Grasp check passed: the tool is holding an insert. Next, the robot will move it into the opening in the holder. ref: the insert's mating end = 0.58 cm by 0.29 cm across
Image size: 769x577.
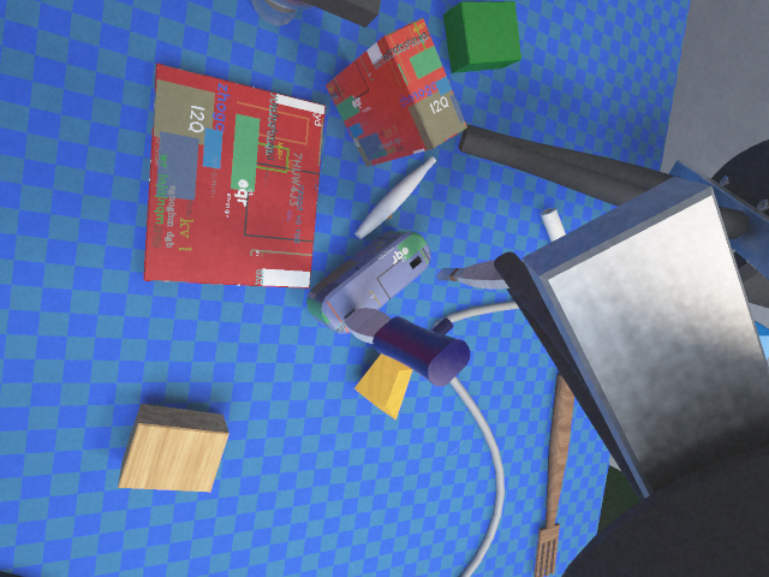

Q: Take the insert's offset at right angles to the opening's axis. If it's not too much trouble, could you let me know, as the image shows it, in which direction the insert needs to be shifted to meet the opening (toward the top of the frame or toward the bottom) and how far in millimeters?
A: Toward the top of the frame, 3.8 mm
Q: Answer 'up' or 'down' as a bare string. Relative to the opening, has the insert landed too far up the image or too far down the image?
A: down
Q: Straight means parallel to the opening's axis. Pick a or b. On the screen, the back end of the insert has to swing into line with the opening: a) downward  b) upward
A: a
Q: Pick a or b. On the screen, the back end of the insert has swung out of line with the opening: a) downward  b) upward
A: b
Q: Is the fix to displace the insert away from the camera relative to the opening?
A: No
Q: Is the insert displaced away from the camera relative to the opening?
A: Yes
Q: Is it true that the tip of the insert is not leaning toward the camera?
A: No
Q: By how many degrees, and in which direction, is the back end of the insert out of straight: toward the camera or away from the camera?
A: 11°, away from the camera
